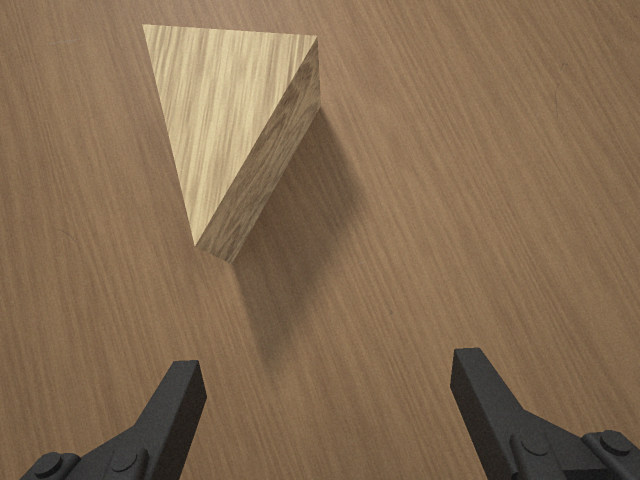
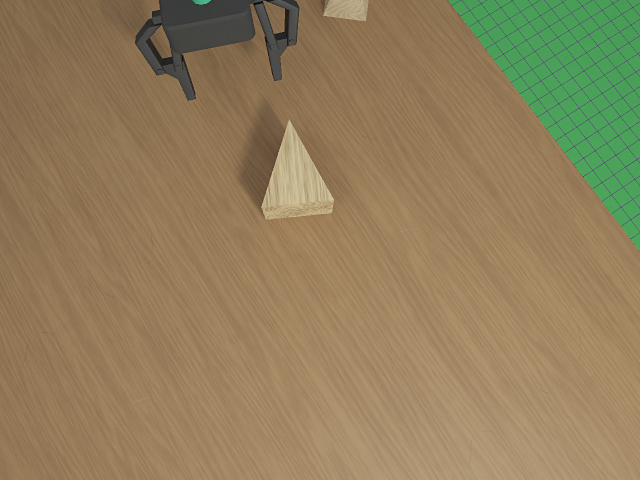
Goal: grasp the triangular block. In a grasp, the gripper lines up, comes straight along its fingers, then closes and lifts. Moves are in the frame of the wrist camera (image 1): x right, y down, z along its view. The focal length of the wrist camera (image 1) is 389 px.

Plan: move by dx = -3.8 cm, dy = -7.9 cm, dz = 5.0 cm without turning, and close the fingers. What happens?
It's held firmly, and lifts cleanly.

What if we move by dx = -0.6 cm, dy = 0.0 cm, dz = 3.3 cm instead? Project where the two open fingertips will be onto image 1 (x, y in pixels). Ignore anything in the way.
(213, 346) and (402, 338)

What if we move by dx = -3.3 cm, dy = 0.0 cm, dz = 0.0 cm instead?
(84, 379) and (331, 368)

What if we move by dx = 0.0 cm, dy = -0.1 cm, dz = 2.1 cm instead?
(222, 352) and (429, 343)
